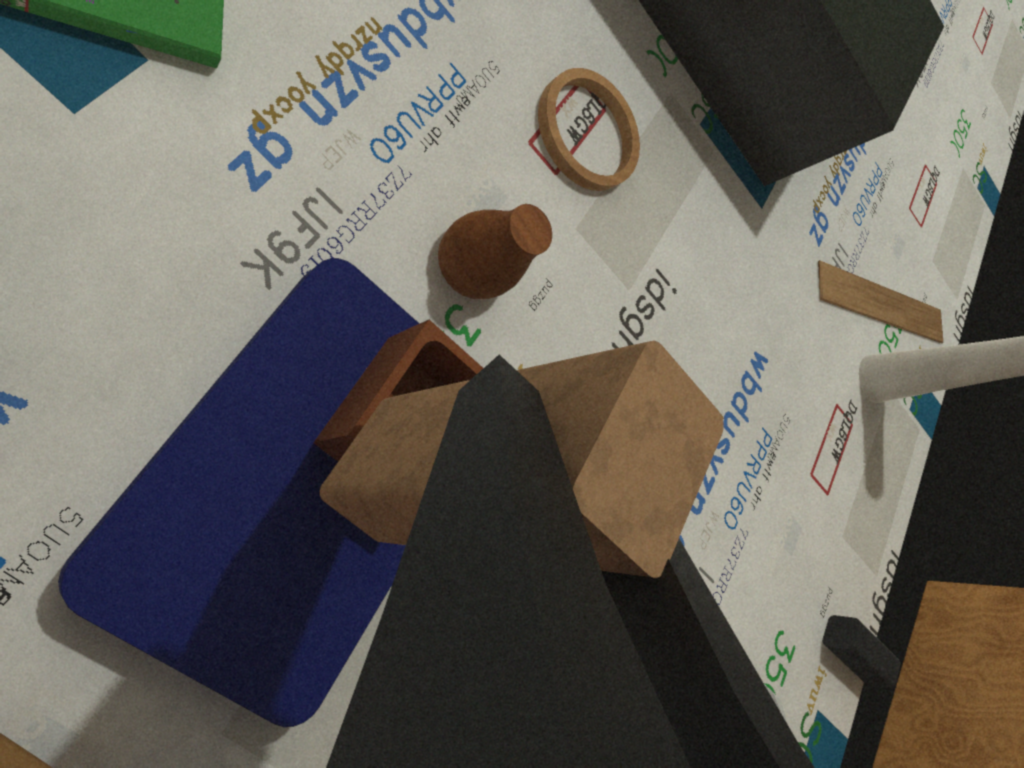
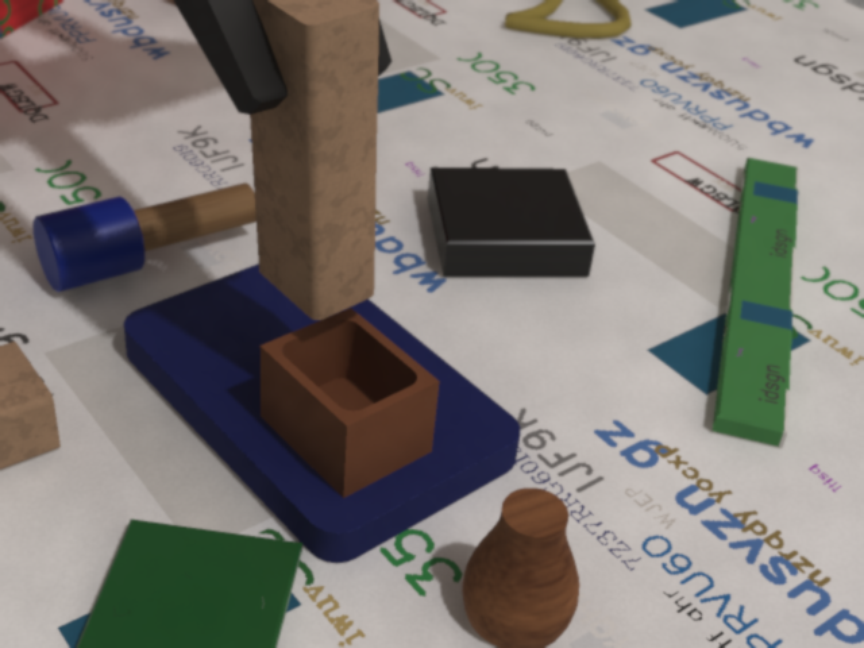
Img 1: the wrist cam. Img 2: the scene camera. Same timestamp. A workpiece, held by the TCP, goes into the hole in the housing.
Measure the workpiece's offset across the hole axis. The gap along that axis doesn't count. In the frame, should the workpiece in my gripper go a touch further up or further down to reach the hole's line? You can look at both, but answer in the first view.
up

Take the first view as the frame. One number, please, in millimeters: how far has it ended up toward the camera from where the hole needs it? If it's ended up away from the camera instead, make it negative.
+16 mm

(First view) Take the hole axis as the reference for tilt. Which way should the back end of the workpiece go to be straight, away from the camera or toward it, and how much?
Toward the camera, 2.1 degrees.

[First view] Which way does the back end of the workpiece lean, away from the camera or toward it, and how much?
Away from the camera, 2.1 degrees.

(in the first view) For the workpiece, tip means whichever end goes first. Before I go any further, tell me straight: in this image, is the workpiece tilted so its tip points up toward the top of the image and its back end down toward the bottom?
Yes

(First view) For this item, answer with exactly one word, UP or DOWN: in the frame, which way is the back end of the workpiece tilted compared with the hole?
DOWN

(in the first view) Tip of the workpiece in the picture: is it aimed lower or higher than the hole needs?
higher
